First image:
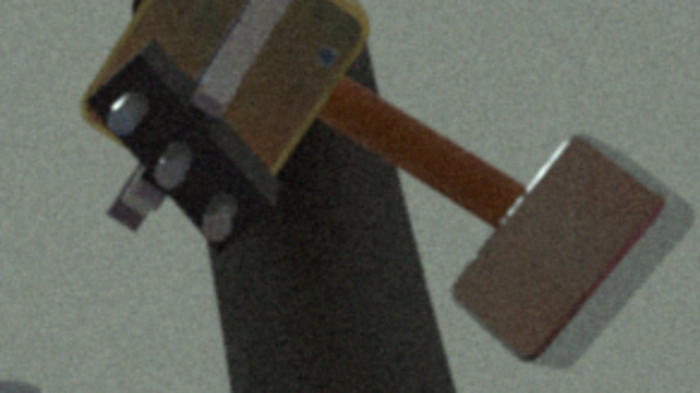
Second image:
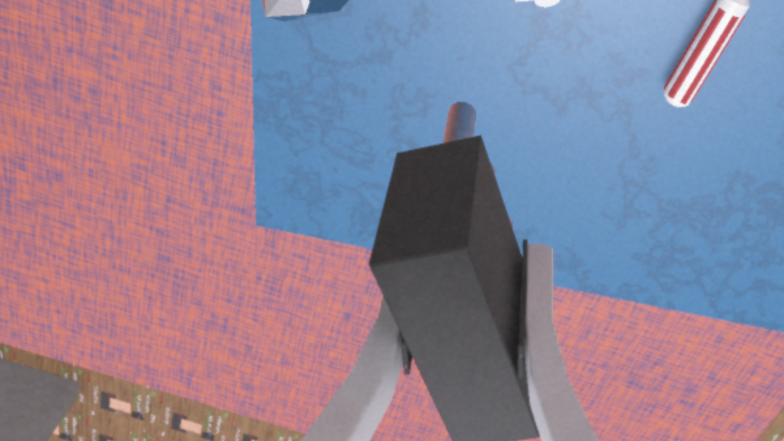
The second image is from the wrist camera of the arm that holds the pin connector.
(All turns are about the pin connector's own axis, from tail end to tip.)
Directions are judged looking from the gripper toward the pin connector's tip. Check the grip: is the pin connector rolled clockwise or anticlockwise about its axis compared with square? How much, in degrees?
16 degrees anticlockwise
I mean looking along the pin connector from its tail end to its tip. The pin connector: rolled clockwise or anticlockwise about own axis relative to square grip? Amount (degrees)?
16 degrees anticlockwise
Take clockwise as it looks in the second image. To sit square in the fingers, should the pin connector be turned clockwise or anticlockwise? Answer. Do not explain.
clockwise
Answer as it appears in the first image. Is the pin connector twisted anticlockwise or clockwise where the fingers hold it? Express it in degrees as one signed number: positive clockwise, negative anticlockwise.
16
